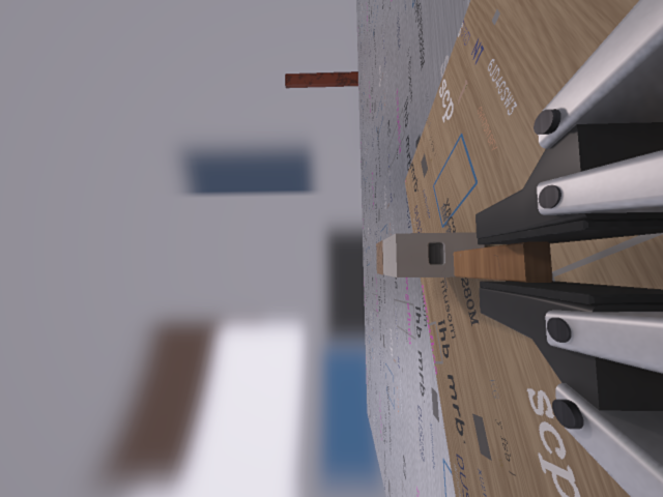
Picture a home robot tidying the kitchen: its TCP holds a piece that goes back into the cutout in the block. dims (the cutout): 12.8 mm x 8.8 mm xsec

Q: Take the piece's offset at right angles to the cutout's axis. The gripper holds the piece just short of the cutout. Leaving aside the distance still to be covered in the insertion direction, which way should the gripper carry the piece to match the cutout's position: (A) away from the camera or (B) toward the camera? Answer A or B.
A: A

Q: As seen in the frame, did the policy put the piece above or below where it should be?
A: Below

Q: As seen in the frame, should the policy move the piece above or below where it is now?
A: Above

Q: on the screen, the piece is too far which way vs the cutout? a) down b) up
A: a
